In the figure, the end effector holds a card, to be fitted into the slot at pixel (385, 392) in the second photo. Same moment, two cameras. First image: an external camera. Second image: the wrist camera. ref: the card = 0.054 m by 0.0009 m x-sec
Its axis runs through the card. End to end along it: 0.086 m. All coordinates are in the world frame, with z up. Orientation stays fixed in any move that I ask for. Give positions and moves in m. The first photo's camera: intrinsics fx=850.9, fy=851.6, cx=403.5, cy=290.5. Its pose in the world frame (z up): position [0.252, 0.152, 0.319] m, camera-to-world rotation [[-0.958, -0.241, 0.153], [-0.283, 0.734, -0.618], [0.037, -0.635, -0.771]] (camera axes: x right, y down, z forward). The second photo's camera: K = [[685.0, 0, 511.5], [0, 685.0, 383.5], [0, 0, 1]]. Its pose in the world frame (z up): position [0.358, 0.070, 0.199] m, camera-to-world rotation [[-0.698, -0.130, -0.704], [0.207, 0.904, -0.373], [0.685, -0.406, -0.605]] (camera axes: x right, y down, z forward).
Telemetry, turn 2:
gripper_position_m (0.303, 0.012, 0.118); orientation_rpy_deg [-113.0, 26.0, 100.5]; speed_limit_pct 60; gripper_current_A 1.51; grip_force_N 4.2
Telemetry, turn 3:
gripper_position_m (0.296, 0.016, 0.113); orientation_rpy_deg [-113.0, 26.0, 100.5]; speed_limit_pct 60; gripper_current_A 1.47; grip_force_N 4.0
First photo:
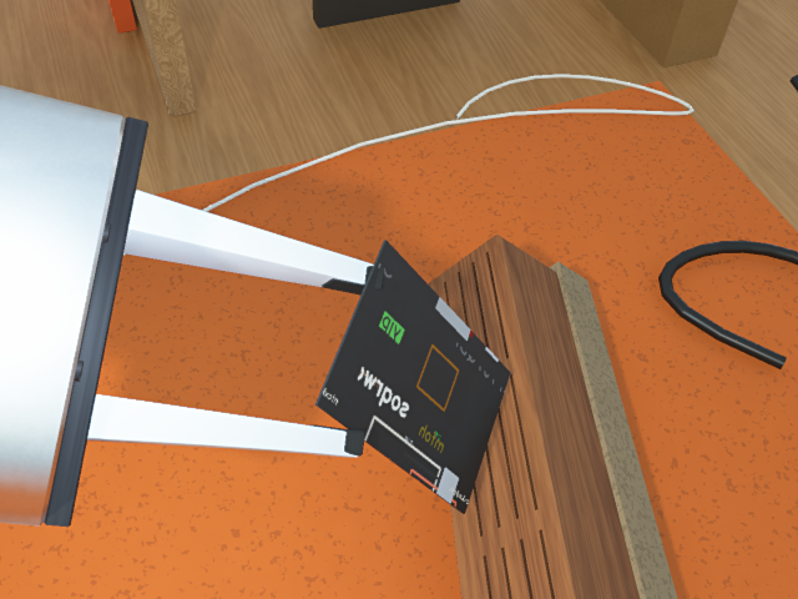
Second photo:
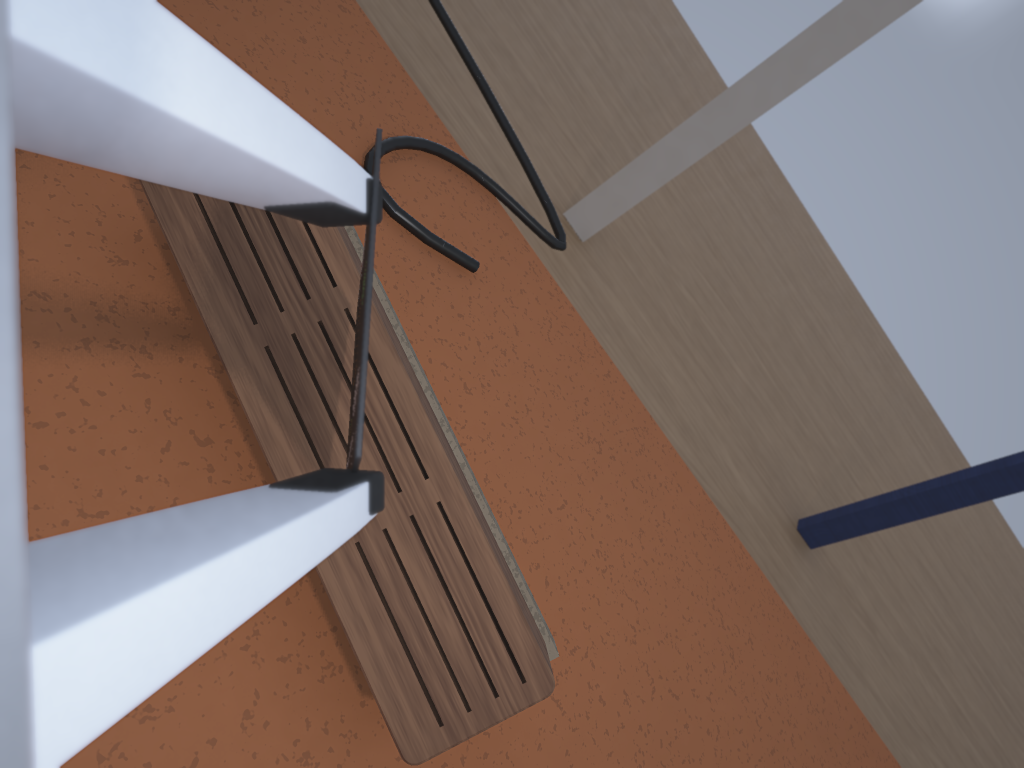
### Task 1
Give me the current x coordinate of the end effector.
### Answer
0.296 m
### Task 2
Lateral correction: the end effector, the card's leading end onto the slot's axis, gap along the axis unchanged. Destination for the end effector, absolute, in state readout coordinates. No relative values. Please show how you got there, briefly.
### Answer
Now at (0.296, 0.016, 0.113)
Move by (-0.005, -0.002, 0.006)
x: 0.296 - 0.005 = 0.291
y: 0.016 - 0.002 = 0.014
z: 0.113 + 0.006 = 0.119
=> (0.291, 0.014, 0.119)
